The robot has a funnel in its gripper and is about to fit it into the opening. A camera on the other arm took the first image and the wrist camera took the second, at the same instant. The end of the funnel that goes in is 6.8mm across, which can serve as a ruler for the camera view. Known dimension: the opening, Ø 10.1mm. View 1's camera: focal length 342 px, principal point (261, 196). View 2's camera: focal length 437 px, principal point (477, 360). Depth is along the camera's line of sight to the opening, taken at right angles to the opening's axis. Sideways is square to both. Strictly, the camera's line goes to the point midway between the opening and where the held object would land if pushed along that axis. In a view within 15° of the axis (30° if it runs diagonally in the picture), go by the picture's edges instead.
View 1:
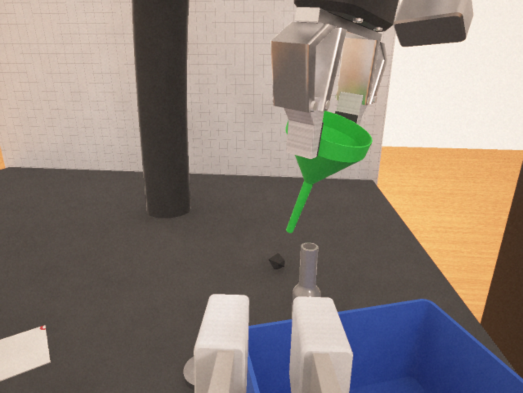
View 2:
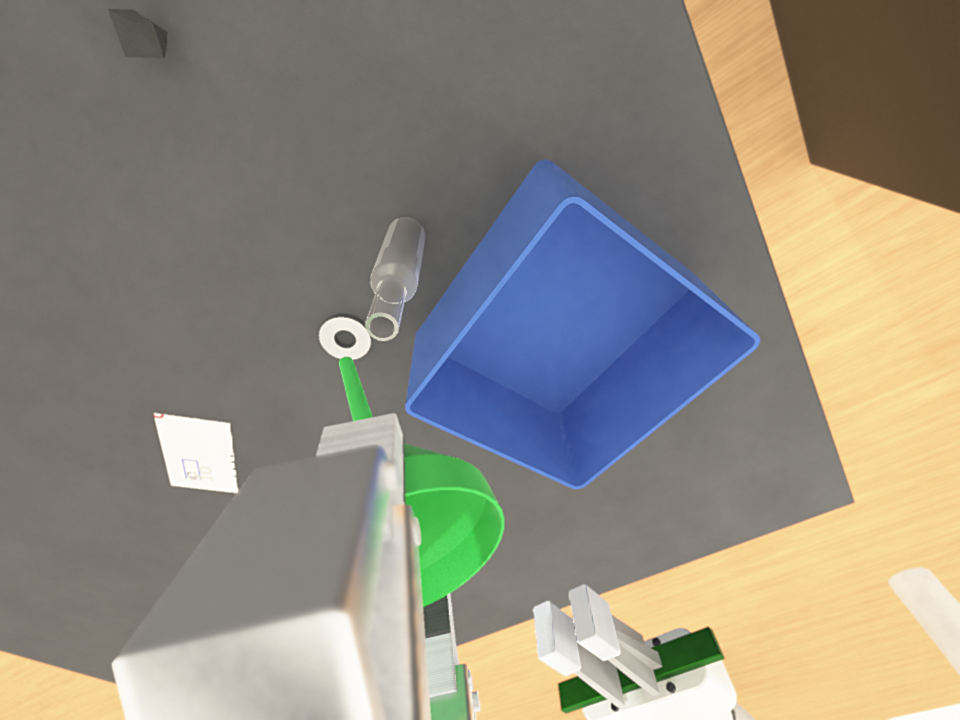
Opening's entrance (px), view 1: (309, 246)
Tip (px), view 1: (289, 230)
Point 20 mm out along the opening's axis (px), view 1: (311, 222)
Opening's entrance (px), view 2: (381, 327)
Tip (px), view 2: (346, 362)
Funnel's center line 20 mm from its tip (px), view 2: (355, 393)
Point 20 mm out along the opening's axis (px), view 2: (374, 356)
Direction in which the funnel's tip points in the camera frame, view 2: [-0.39, -0.56, 0.73]
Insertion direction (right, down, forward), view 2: [-0.04, -0.58, 0.81]
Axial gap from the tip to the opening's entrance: 12 mm
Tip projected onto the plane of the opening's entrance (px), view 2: (351, 345)
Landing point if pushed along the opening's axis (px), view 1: (289, 244)
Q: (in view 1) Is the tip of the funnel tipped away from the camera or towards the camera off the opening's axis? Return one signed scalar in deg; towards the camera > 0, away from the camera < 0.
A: -14
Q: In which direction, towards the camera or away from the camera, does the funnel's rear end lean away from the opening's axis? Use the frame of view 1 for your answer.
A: Towards
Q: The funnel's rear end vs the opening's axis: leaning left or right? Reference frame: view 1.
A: Right
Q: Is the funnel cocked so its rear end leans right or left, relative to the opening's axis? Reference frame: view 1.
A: Right
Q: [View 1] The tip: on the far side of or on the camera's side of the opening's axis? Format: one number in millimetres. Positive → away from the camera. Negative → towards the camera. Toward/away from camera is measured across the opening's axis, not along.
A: 1
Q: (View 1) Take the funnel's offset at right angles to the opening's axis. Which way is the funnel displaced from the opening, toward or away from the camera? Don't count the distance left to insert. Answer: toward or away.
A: away
